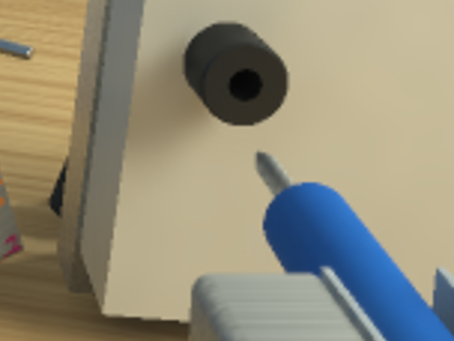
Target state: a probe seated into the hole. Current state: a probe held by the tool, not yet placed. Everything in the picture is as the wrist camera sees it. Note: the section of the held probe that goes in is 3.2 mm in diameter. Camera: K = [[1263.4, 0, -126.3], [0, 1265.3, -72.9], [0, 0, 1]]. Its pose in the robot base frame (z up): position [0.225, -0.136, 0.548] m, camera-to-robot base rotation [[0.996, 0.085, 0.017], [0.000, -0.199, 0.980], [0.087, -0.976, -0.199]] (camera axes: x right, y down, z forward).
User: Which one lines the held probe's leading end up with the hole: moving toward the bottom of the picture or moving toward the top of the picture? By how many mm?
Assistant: Up, 7.1 mm
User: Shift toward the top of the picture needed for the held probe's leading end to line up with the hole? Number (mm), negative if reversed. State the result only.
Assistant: 7.1
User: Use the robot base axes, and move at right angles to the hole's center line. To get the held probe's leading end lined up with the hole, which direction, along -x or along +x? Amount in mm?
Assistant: -x, 0.2 mm
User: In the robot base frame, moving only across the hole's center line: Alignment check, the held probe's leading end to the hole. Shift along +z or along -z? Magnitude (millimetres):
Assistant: +z, 7.1 mm
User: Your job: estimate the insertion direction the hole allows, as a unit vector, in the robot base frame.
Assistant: [0.00, 1.00, 0.00]
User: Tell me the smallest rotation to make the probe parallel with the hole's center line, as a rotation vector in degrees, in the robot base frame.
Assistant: [0, 0, 2]
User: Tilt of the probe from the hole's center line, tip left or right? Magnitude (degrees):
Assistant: Right, 2 deg
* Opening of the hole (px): [245, 85]
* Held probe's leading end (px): [257, 152]
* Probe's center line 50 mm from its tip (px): [381, 330]
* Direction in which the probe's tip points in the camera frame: [0.04, -0.20, 0.98]
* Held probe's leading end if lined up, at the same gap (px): [263, 105]
